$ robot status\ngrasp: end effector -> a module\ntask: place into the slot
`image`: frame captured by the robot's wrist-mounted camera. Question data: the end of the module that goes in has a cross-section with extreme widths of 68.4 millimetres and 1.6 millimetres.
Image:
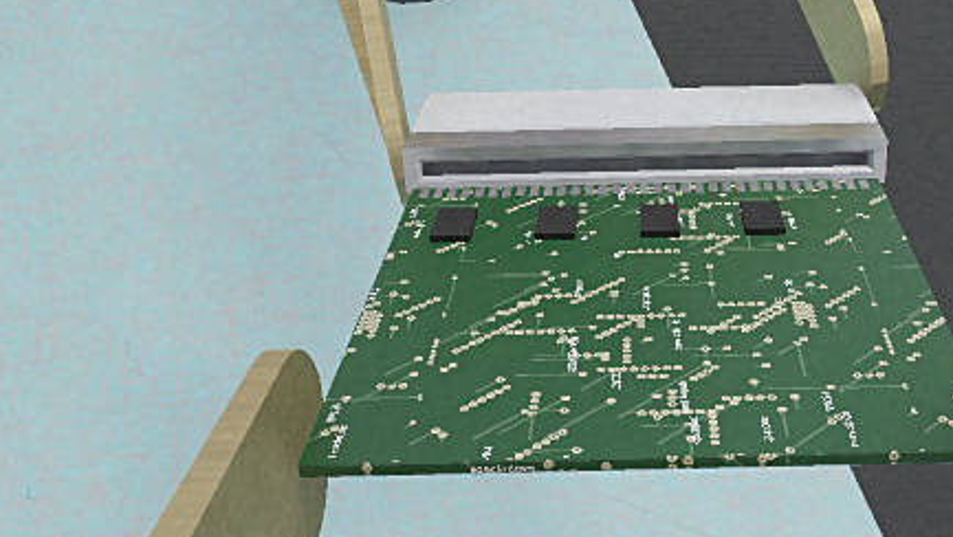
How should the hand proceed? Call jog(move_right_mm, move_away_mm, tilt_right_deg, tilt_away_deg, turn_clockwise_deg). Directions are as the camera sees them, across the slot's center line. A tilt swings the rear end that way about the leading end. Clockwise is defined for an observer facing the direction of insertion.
jog(0.0, 0.0, 0, 0, 0)
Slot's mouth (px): (645, 165)
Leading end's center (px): (645, 188)
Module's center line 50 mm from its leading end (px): (649, 361)
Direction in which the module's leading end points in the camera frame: [-0.01, -0.45, 0.89]
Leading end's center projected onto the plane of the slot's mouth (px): (645, 165)
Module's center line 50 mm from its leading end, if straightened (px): (649, 361)
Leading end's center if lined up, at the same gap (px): (645, 188)
